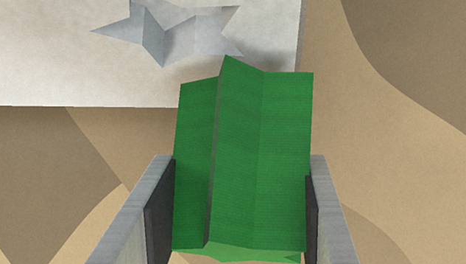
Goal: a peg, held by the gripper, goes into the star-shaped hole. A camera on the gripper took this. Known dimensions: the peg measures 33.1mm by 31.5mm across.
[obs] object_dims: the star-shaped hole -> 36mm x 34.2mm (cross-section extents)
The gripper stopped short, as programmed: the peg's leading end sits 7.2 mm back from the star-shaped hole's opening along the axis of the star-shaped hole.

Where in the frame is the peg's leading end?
x=252, y=87

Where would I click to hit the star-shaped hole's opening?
x=173, y=32

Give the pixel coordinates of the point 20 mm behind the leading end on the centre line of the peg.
x=246, y=167

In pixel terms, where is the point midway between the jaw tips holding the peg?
x=240, y=189

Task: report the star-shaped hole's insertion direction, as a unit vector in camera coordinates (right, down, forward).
[0.01, -0.96, 0.26]

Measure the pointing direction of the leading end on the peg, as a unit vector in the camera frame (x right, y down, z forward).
[0.06, -0.96, 0.27]

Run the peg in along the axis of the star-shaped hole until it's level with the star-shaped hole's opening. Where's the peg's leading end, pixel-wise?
x=252, y=60

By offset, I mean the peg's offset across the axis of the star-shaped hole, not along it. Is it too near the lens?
No

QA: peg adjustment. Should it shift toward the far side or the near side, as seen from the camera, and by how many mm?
Near side, 11.4 mm

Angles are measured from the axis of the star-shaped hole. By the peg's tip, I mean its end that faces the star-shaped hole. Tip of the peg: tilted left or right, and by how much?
Right by 2.7°

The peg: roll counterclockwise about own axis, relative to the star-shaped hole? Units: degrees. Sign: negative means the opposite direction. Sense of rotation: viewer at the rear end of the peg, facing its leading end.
0.0

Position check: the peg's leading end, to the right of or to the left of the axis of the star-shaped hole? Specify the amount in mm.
Right, 18.6 mm
